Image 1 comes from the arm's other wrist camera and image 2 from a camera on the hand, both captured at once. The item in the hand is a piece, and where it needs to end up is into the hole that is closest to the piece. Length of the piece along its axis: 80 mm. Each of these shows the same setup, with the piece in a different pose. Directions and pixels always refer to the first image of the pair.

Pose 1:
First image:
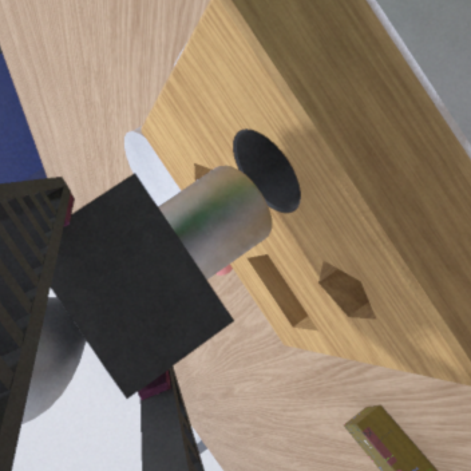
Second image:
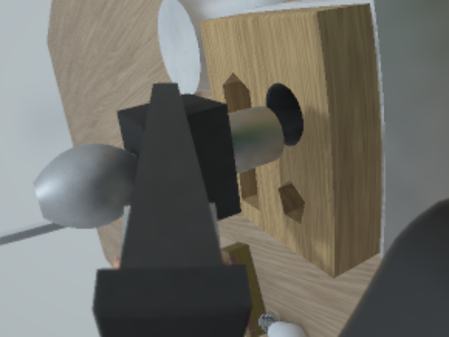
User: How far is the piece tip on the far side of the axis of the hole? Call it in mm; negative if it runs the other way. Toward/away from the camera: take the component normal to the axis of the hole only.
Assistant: -6.8
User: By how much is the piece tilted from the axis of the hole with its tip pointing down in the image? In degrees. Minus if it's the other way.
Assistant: 0

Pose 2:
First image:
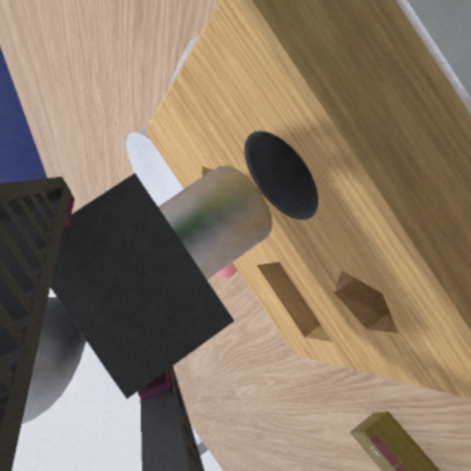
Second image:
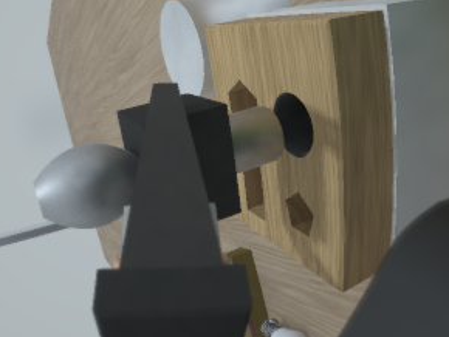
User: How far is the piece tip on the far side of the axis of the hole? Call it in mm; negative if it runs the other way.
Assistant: 0.0
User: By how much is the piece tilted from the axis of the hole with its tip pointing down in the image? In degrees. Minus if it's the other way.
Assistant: 0
